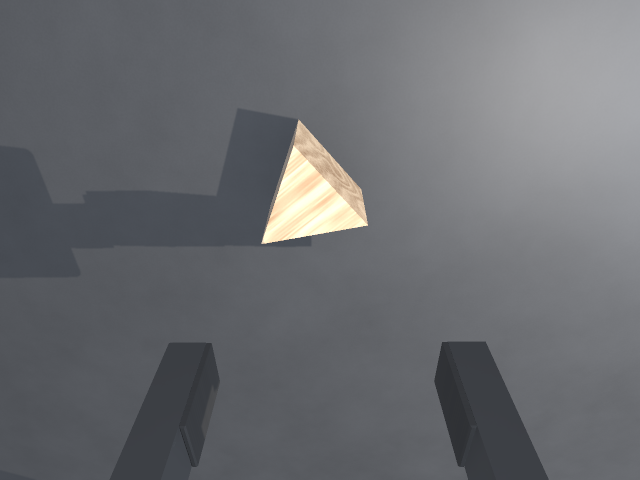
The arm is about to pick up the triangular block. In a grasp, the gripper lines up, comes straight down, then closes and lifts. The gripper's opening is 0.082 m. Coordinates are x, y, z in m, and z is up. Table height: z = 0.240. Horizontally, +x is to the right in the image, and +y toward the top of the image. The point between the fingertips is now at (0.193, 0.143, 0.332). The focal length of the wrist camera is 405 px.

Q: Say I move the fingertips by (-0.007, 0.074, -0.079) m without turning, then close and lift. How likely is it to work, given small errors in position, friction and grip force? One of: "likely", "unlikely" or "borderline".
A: borderline

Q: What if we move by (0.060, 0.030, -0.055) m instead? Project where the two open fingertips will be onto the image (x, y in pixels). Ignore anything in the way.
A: (369, 219) and (554, 218)

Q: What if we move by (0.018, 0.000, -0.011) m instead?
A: (269, 339) and (477, 339)
